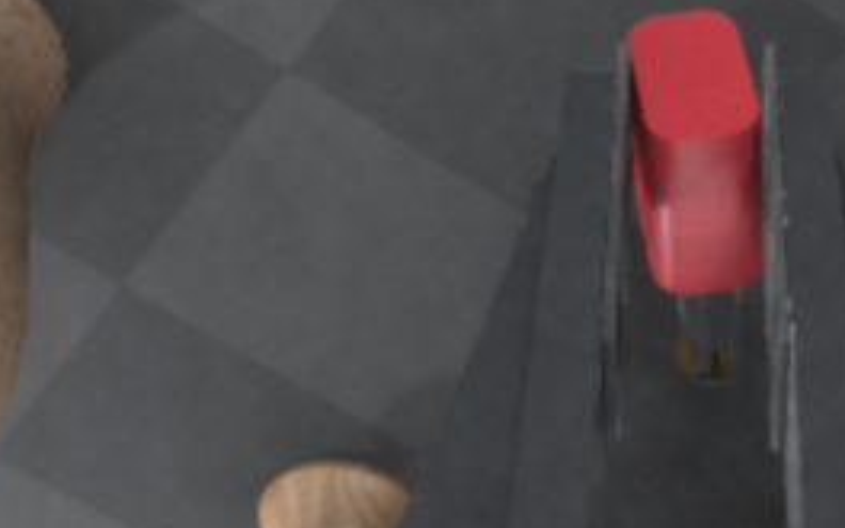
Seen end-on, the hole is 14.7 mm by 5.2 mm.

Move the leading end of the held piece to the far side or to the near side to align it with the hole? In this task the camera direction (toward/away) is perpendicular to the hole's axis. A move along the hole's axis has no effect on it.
far side
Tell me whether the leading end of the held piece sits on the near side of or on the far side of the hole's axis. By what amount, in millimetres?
5.8 mm to the near side
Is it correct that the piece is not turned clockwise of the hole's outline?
Yes
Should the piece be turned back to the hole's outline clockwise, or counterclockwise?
clockwise
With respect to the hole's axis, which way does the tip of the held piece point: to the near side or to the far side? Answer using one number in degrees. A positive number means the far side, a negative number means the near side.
+5
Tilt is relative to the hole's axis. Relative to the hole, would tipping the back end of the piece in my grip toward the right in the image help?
Yes
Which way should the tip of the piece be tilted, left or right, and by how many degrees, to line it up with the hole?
Left, 2 degrees
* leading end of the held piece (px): [701, 294]
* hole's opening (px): [709, 324]
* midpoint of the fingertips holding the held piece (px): [696, 96]
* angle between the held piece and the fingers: 86°
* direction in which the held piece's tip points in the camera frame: [0.05, 0.75, 0.66]
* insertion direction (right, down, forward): [0.02, 0.80, 0.60]
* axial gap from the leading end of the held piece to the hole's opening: 9.7 mm
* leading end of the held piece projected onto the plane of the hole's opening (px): [700, 367]
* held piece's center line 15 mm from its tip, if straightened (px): [702, 169]
